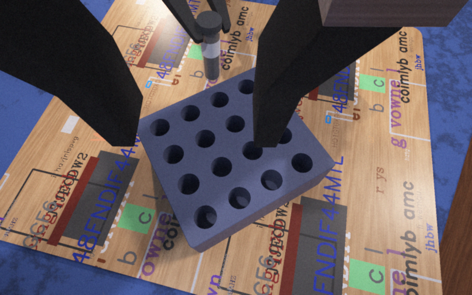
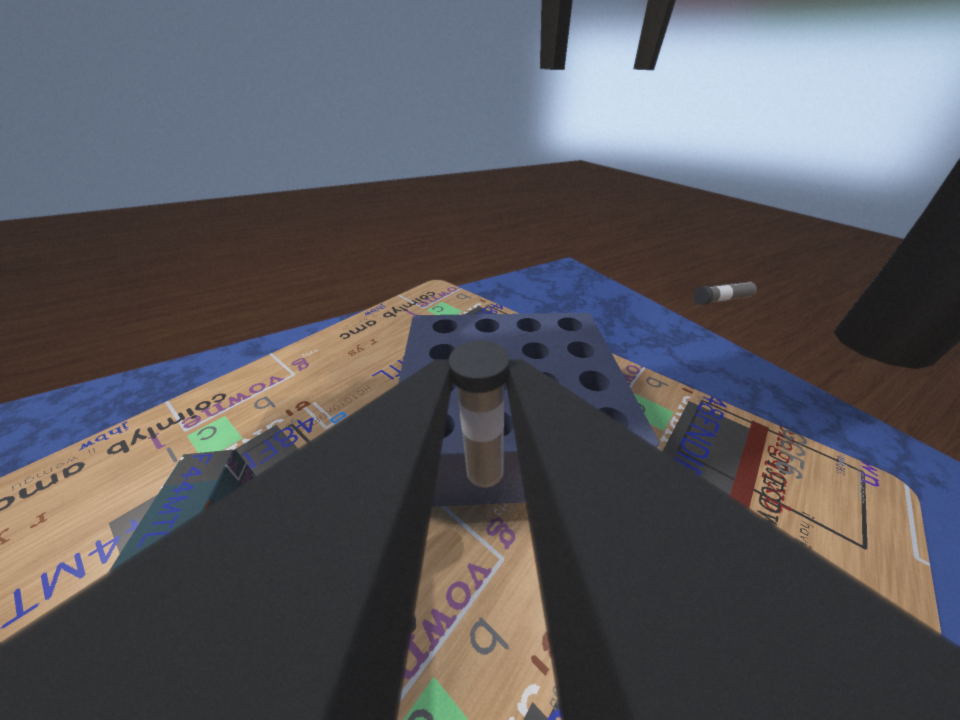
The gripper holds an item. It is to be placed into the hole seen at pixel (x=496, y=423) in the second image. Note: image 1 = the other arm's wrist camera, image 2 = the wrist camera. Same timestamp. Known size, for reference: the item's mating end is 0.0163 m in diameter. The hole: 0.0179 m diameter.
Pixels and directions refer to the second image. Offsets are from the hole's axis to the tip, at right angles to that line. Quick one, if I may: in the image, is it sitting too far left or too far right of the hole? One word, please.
left
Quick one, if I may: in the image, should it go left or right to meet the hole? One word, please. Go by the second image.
right
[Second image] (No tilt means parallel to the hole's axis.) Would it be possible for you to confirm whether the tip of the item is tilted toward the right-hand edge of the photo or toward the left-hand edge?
It is tilted toward the right-hand edge.
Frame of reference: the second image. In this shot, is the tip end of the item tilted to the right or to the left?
It's tilted to the right.
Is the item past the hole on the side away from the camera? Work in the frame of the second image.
No
